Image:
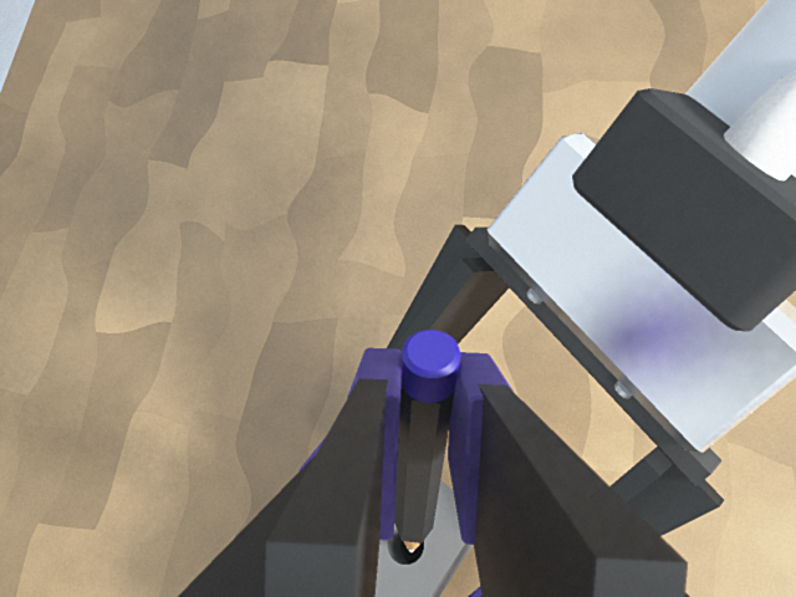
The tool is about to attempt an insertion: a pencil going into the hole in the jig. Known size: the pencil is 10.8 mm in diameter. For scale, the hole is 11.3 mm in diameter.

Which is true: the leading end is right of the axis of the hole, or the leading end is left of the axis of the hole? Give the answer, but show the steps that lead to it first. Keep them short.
Leading end at [411, 550], hole at [405, 545]
Gap along the axis ≈ 0.3 mm
Pushed straight in, it lands at [411, 550]
Its miss has a component of 5.6 px right
Scale that way ≈ 3.3 px/mm
Offset = 5.6 / 3.3 = 1.7 mm
Answer: right

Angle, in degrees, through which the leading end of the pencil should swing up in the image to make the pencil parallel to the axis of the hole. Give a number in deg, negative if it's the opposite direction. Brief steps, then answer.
Leading end at [411, 550]
50 mm back along its center line: [418, 479]
If it were straight, that would be at [386, 547]
The difference has a component of 67.9 px up in the image
At about 4.36 px/mm, that's 67.9 / 4.36 = 15.6 mm
Its tail end leans asin(15.6 / 50) = 18° that way, so its leading end points down in the image
Answer: 18

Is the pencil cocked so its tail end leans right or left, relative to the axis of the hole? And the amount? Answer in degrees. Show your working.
Leading end at [411, 550]
50 mm back along its center line: [418, 479]
If it were straight, that would be at [386, 547]
The difference has a component of 30.2 px right
At about 4.15 px/mm, that's 30.2 / 4.15 = 7.3 mm
Its tail end leans asin(7.3 / 50) = 8° that way, so its leading end points left
Answer: right, 8°

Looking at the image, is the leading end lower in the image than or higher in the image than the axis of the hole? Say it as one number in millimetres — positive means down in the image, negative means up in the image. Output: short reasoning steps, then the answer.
Leading end at [411, 550], hole at [405, 545]
Gap along the axis ≈ 0.3 mm
Pushed straight in, it lands at [411, 550]
Its miss has a component of 5.4 px down in the image
Scale that way ≈ 3.52 px/mm
Offset = 5.4 / 3.52 = 1.5 mm
Answer: 1.5
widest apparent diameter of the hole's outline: 39 px
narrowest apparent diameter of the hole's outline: 37 px
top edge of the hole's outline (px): [405, 525]
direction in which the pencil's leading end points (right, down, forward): [-0.02, 0.62, 0.78]
